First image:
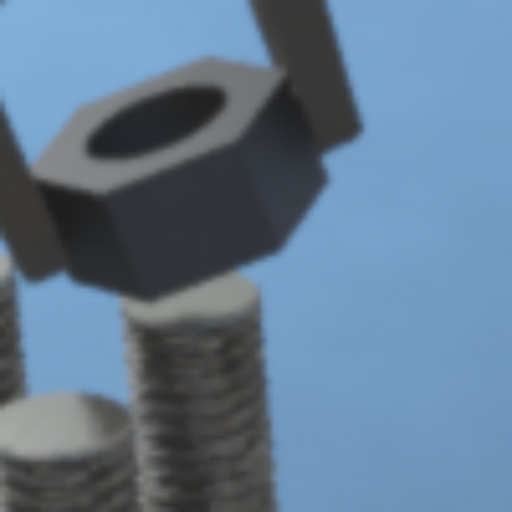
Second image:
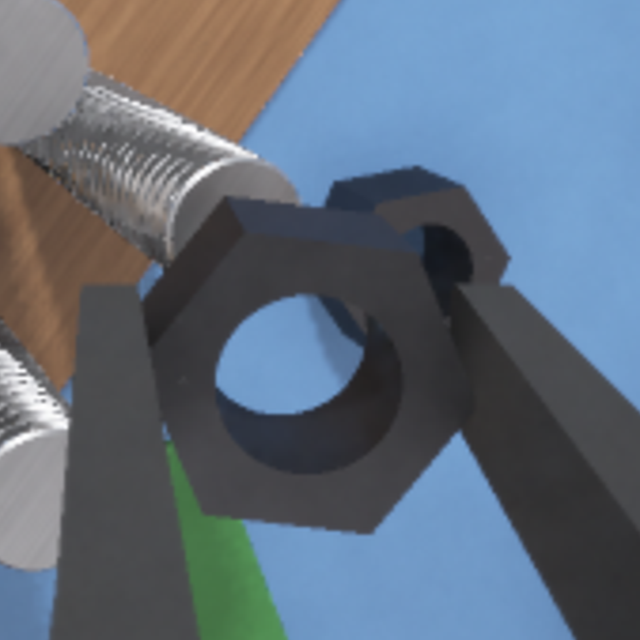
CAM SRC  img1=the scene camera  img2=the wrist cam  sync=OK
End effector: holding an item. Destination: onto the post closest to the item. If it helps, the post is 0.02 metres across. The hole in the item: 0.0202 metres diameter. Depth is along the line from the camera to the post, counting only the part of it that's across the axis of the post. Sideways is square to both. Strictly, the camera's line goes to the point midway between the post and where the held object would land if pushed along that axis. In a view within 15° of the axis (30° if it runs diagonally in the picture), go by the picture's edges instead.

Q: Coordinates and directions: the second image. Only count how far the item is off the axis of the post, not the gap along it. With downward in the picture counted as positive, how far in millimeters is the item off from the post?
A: +7.1 mm
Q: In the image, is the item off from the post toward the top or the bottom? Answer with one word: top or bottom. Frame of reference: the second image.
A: bottom
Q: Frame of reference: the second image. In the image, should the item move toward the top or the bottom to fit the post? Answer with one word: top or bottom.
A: top
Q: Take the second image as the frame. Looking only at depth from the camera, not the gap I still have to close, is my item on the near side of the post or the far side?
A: It's on the far side.
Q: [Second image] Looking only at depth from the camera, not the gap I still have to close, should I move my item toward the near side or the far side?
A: Toward the near side.
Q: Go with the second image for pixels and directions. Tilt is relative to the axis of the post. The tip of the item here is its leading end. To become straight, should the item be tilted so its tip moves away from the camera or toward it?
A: It should be tilted so its tip moves toward the camera.
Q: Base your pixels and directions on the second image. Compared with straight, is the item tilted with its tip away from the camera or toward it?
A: It's tilted with its tip away from the camera.
